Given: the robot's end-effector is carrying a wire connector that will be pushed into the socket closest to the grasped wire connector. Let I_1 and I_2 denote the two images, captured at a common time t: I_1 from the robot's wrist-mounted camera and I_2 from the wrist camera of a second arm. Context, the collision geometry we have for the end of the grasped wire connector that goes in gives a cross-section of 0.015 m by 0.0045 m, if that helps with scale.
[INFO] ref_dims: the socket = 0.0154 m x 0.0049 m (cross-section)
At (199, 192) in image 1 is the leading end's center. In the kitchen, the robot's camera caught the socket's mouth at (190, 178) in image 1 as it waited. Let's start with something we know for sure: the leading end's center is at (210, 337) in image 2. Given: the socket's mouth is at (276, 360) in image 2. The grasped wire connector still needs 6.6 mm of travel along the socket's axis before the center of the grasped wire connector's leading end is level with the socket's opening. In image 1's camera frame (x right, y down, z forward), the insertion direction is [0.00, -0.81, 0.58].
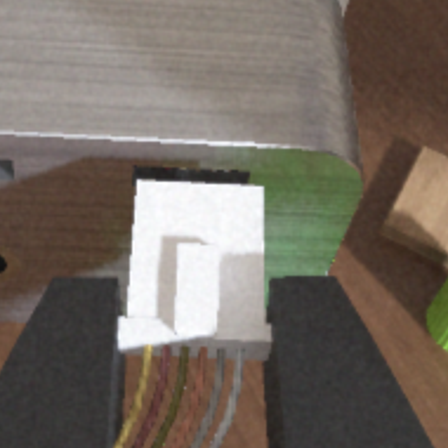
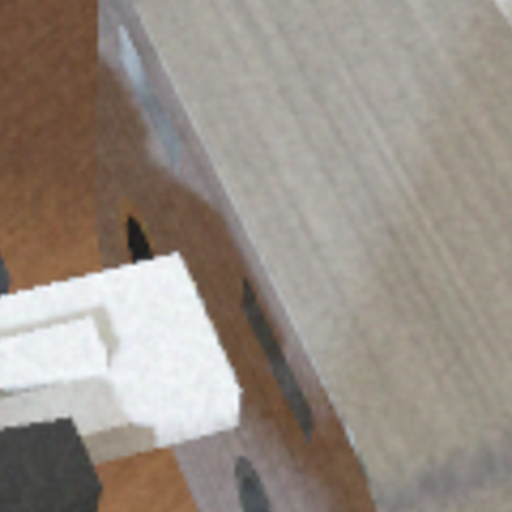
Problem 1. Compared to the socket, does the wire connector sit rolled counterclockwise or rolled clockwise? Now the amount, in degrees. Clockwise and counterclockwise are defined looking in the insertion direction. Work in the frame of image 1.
Counterclockwise, 3°
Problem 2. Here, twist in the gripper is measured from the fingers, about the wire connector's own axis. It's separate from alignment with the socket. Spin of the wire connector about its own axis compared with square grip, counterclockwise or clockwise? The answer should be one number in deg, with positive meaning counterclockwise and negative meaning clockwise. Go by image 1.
-2
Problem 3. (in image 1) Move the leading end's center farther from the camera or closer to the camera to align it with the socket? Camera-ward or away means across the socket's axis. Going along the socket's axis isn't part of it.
Farther
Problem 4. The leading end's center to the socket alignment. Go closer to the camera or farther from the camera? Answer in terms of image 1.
Farther
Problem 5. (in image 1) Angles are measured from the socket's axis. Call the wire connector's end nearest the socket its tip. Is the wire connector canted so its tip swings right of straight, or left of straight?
Right
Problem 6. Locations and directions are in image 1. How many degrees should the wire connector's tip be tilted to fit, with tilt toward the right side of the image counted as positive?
-2°
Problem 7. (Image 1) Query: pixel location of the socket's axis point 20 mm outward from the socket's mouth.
(191, 318)
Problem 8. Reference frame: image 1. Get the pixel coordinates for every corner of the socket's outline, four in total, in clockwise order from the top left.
(133, 165), (251, 170), (246, 191), (131, 185)
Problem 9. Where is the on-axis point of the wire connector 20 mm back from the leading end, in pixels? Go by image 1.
(194, 345)
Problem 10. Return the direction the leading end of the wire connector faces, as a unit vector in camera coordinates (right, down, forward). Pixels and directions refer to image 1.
[0.03, -0.80, 0.59]
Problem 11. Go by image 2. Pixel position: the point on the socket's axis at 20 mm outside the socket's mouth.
(54, 428)
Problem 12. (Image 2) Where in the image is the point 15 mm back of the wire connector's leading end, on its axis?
(33, 383)
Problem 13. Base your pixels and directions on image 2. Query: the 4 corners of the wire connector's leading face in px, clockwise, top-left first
(181, 253), (243, 392), (240, 425), (179, 287)
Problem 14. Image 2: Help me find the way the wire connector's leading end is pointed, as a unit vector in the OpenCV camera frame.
[0.94, -0.23, 0.27]
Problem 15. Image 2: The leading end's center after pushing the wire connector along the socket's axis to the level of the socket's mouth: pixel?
(284, 315)
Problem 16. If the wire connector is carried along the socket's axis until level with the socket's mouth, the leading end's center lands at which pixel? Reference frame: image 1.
(198, 147)
